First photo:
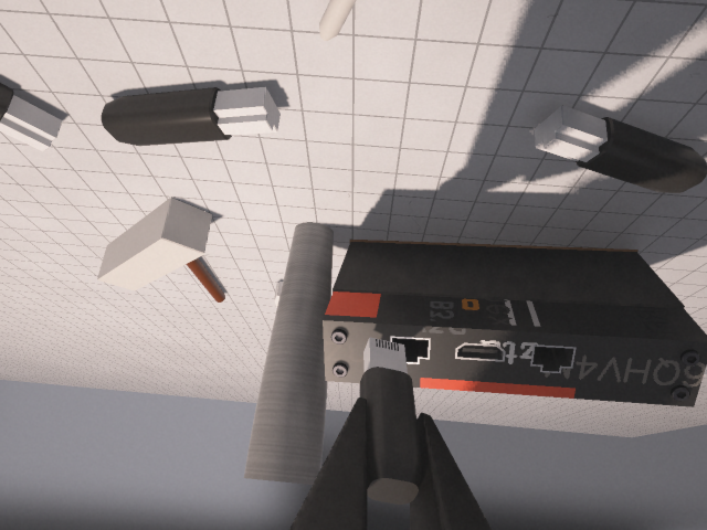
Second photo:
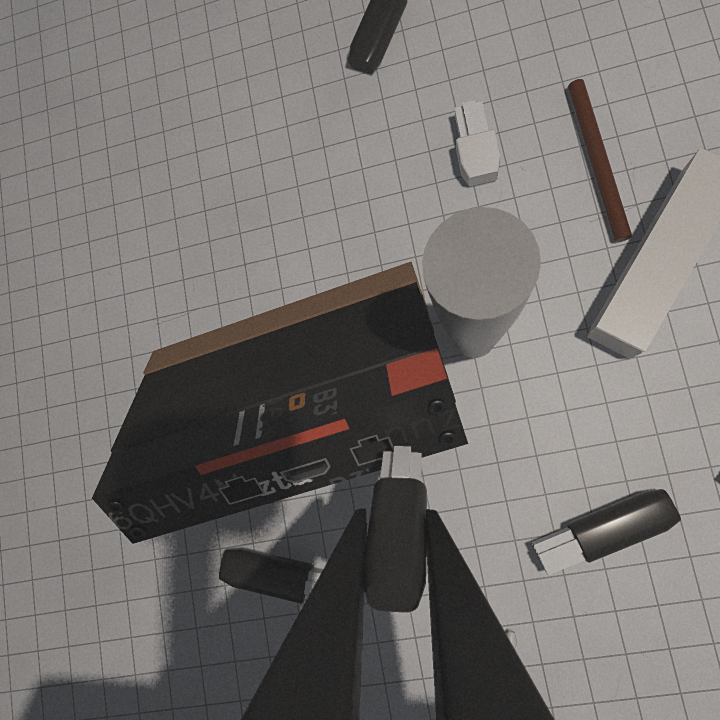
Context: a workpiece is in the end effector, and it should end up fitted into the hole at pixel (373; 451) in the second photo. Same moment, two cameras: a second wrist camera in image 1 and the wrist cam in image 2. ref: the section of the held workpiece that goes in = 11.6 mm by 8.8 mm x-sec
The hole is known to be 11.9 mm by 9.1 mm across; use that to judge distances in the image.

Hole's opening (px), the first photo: (410,347)
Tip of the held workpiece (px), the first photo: (383,347)
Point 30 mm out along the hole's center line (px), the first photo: (405,406)
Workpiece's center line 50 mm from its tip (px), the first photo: (392,485)
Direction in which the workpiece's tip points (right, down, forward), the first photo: [0.01, -0.54, 0.84]
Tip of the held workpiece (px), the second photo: (402,460)
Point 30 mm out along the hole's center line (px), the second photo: (382,526)
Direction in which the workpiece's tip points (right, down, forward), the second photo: [0.11, -0.46, 0.88]
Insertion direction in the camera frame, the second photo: [-0.06, -0.55, 0.83]
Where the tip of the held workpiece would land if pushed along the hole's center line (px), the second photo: (400,449)
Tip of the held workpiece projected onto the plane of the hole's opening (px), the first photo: (385,339)

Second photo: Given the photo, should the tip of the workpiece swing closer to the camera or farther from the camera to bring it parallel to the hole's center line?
Closer

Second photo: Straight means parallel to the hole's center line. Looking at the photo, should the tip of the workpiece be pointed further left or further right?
It should be pointed further left.

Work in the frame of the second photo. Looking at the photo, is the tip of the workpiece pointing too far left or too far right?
It's pointing too far right.

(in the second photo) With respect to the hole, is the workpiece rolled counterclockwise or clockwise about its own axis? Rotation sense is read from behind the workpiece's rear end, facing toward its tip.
Clockwise

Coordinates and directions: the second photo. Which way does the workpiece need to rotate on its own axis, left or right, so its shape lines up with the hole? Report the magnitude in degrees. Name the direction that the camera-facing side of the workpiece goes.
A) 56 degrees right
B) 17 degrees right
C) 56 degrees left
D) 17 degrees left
D
